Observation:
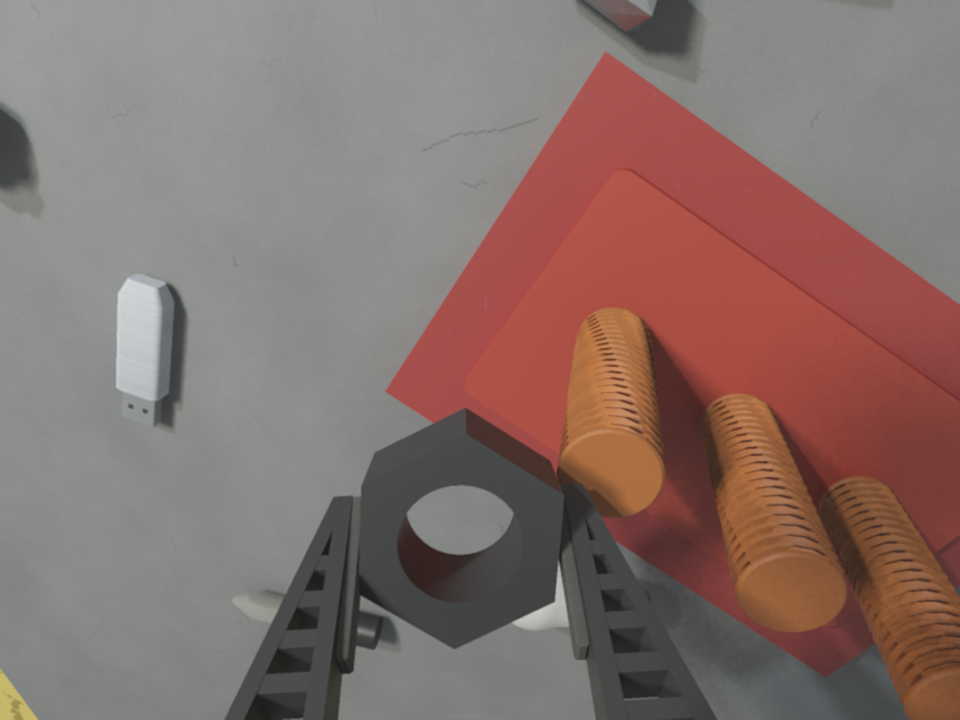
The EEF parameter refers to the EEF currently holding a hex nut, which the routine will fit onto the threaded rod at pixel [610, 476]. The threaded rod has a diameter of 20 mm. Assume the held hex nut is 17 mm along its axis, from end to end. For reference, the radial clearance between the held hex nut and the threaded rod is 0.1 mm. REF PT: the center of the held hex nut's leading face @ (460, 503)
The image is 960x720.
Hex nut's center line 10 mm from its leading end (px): (460, 526)
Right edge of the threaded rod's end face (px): (660, 487)
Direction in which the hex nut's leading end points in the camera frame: [-0.02, -0.19, 0.98]
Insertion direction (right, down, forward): [0.19, -0.41, 0.89]
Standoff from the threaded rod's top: 5.5 mm
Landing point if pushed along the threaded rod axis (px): (466, 486)
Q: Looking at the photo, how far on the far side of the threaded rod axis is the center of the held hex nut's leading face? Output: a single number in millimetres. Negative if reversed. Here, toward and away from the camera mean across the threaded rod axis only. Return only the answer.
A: 9.1
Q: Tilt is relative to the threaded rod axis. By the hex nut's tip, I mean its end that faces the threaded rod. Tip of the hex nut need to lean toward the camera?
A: Yes
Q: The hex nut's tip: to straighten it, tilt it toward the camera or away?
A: Toward, by 16°.
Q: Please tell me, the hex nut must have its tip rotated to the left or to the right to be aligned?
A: To the right.
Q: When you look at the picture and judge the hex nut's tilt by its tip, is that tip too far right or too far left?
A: The tip is too far left.
